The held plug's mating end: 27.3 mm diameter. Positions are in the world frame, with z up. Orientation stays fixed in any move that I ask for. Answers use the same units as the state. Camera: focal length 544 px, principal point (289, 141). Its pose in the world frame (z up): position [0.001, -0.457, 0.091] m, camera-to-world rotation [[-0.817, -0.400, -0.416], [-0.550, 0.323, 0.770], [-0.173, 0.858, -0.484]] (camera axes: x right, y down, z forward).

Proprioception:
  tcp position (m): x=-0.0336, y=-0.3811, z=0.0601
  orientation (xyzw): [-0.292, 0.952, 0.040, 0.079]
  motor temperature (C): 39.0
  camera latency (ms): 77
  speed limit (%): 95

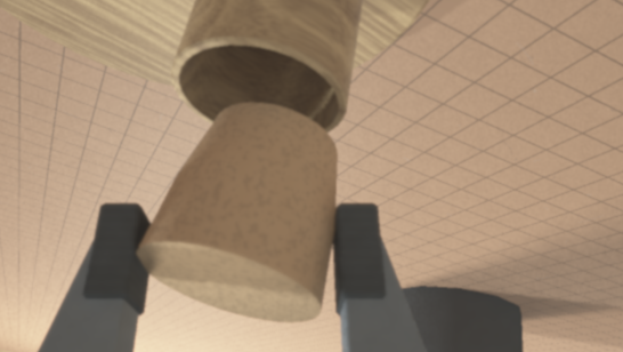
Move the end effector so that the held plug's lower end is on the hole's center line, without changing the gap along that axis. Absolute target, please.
x=-0.0267, y=-0.3849, z=0.0601
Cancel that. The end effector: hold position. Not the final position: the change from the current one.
x=0.0000, y=0.0000, z=0.0000
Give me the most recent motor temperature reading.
39.0 C
